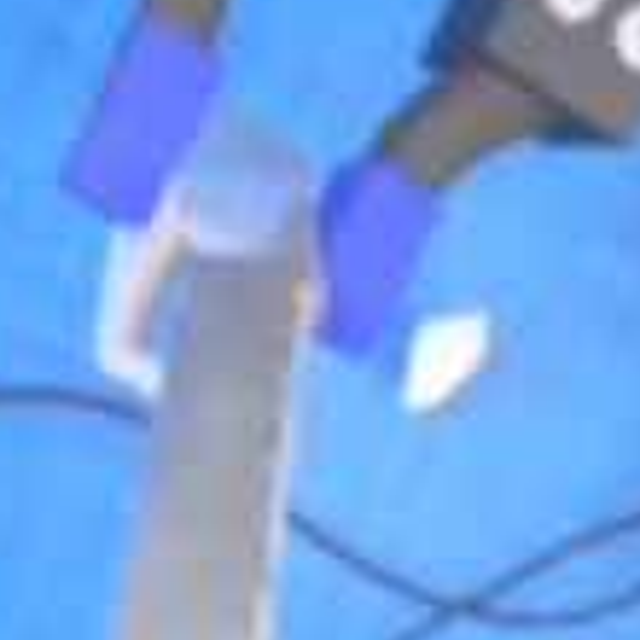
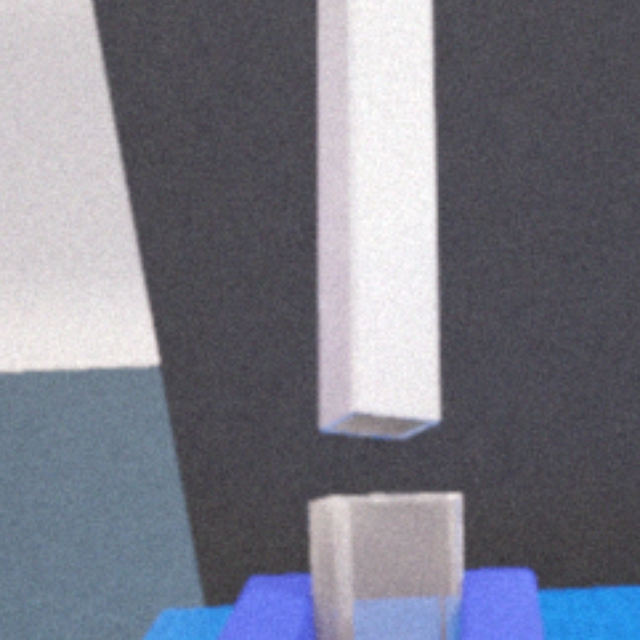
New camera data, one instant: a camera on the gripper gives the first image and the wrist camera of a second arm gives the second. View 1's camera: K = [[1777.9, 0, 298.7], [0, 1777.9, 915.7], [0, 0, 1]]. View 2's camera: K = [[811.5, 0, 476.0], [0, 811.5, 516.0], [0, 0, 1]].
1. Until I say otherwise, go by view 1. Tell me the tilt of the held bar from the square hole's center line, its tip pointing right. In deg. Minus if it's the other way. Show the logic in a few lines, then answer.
Tip at [245, 308]
30 mm back along its center line: [210, 521]
If it were straight, that would be at [247, 465]
The difference has a component of 36.6 px left
At about 13.58 px/mm, that's 36.6 / 13.58 = 2.7 mm
Its rear end leans asin(2.7 / 30) = 5° that way, so its tip points right
Answer: 5
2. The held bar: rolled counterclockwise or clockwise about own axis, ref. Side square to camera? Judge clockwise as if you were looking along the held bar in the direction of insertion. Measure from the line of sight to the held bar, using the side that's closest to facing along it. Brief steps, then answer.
Across its tip, its midline runs from [187, 306] to [304, 309]
Square to the camera, that would run from [188, 297] to [303, 319]
So it's rolled about 10° counterclockwise
Answer: Counterclockwise
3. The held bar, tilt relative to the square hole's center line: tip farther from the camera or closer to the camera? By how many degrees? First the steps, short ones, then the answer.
If it were straight, the held bar would be seen about 21° from end-on
It's seen about 31° from end-on
Its rear end leans 31 - 21 = 10° farther from the camera, so its tip points closer to the camera
Answer: 10° closer
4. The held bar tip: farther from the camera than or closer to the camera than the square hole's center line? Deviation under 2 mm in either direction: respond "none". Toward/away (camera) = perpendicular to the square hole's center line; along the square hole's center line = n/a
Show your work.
View 1: tip at [245, 308], square hole at [209, 331]
View 2: tip at [379, 425], square hole at [390, 498]
Let g be the gap along the axis, d the offset away from view 1's camera, and s the offset to the right in view 1
s ≈ 3.2 mm
In view 1 it looks -2.0 mm out along the axis: 0.37 g + 0.93 d - 0.02 s = -2.0
In view 2 it looks 7.7 mm out along the axis: 1.0 g + 0.04 d - 0.02 s = 7.7
Solving: g = 8.0 mm, d = -5.3 mm
Answer: Closer
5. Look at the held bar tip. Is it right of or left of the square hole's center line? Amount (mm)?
3.2 mm right
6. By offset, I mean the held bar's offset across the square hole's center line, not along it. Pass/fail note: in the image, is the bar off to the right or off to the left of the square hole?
Off to the right
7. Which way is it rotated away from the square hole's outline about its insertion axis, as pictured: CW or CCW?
CCW
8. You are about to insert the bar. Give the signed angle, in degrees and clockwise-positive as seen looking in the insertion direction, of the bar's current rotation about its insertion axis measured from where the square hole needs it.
-31°
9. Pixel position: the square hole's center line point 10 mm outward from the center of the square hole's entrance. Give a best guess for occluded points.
[208, 376]
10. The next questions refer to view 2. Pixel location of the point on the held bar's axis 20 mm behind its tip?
[376, 246]
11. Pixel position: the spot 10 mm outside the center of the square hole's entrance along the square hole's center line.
[387, 410]
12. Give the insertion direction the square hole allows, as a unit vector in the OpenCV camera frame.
[0.03, 1.00, 0.07]
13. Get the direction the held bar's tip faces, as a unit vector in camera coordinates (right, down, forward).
[0.03, 0.99, -0.12]
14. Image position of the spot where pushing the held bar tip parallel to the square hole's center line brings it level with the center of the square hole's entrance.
[381, 500]
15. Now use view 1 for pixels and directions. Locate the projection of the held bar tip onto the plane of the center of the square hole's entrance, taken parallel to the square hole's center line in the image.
[245, 274]
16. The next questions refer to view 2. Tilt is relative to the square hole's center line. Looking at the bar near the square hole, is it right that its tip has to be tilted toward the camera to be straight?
No
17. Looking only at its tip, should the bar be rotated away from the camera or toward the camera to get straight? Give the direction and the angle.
Away from the camera, 11°
